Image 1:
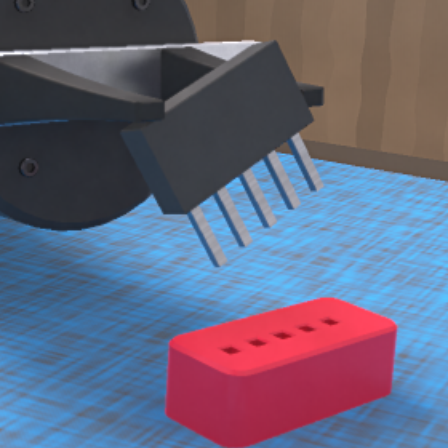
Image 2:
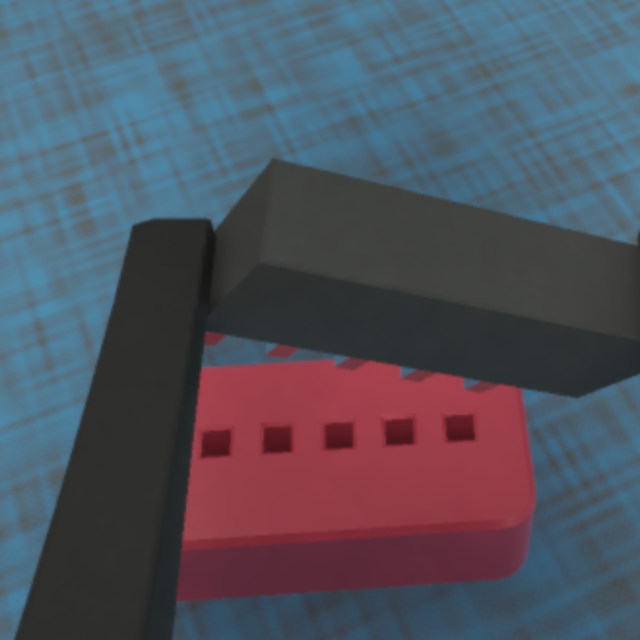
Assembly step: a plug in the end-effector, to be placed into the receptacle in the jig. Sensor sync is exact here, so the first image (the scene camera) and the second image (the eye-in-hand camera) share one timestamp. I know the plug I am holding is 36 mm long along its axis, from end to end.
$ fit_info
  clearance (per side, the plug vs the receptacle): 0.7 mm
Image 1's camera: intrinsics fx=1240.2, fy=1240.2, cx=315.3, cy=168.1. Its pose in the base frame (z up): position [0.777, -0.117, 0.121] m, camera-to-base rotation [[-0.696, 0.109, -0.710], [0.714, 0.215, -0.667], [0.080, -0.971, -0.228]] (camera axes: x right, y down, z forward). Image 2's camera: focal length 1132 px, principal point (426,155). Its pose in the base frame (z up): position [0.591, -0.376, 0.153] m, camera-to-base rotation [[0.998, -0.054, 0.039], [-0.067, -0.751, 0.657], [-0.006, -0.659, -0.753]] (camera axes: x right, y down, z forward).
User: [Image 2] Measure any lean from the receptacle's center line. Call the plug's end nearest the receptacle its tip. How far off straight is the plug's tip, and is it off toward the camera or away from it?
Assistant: 20°, away from the camera
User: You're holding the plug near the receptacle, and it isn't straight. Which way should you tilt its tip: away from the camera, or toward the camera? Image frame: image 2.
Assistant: toward
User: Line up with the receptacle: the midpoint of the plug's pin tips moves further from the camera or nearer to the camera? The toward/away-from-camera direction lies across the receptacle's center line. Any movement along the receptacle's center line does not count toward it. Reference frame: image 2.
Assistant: further
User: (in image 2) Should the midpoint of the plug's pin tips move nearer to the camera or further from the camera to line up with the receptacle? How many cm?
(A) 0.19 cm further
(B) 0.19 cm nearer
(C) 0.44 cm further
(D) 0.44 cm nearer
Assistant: C
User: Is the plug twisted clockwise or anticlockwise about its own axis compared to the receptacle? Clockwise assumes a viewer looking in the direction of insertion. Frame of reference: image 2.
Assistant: clockwise
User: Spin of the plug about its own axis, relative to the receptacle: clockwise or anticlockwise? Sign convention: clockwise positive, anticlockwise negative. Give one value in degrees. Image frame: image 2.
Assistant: 4
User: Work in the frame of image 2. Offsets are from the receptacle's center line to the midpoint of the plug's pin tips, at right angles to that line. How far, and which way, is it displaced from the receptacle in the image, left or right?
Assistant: 1.9 mm right
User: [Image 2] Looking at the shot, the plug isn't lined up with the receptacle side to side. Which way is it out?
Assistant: Right
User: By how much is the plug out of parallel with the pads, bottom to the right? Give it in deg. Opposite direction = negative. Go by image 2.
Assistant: -25
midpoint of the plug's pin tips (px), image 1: (270,225)
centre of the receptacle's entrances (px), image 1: (282,334)
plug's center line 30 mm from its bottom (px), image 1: (212,109)
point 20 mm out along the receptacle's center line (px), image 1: (289,251)
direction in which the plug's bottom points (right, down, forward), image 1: [0.42, 0.86, 0.29]
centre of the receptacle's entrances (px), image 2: (338,433)
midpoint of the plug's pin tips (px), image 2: (345,358)
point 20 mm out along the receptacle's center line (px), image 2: (327,353)
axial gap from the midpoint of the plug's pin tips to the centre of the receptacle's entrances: 2.56 cm
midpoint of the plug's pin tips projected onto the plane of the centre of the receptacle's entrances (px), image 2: (357,462)
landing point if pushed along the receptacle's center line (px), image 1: (262,330)
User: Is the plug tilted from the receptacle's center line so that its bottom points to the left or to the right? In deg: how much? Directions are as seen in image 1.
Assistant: right, 29°
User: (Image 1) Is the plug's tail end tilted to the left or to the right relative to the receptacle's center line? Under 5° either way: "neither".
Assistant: left
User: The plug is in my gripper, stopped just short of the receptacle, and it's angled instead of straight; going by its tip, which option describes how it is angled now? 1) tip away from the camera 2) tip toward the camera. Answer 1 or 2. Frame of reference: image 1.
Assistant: 1
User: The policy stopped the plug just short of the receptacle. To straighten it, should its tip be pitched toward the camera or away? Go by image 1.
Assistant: Its tip should be pitched toward the camera.
